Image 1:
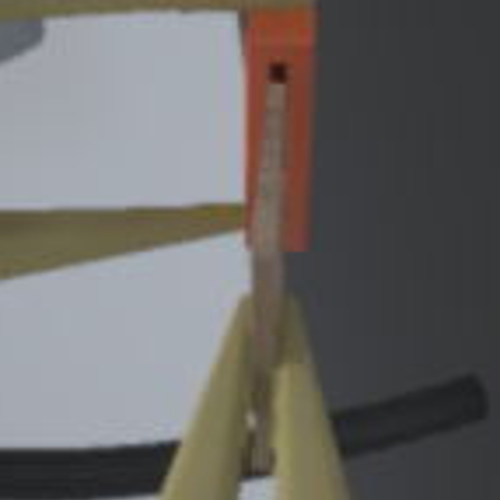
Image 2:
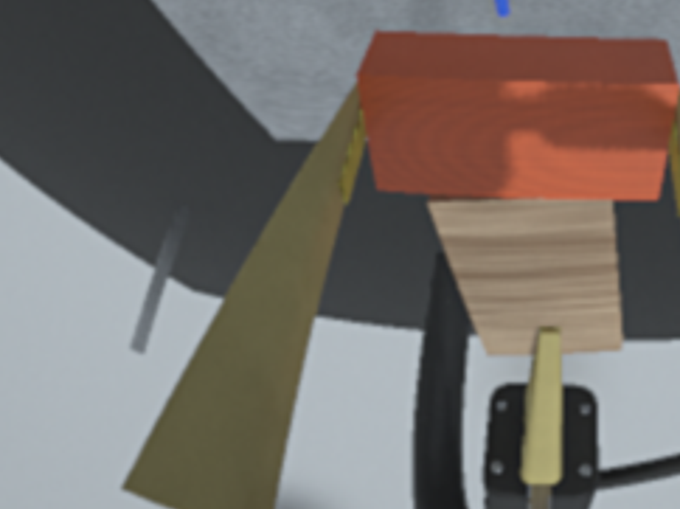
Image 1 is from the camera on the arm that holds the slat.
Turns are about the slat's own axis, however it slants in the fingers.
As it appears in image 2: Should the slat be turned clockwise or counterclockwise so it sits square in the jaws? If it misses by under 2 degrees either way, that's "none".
none

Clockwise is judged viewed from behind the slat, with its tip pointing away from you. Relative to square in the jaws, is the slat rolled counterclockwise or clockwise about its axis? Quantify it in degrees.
0 degrees
